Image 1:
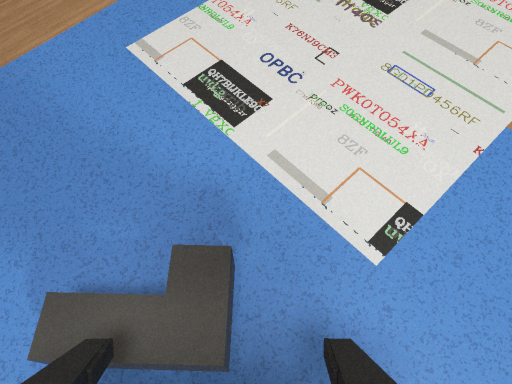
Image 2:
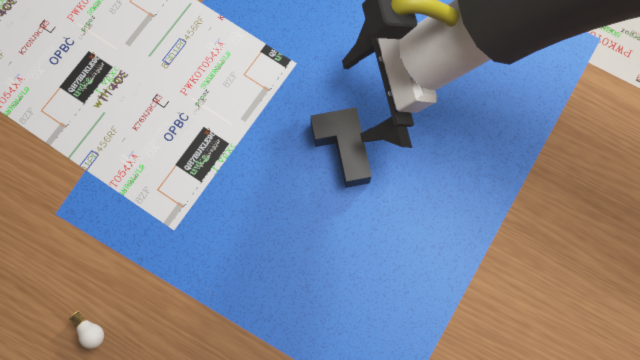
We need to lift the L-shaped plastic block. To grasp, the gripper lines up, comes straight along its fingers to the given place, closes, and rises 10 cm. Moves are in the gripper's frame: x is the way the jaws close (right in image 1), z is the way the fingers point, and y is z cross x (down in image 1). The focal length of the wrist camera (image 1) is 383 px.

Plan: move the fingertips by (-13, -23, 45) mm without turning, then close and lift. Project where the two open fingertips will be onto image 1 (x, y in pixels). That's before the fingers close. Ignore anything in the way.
(119, 236) and (277, 236)

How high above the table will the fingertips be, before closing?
26 mm

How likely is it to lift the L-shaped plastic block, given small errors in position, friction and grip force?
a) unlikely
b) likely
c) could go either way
c

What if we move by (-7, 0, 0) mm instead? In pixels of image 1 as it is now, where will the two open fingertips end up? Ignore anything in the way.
(91, 346) and (301, 346)
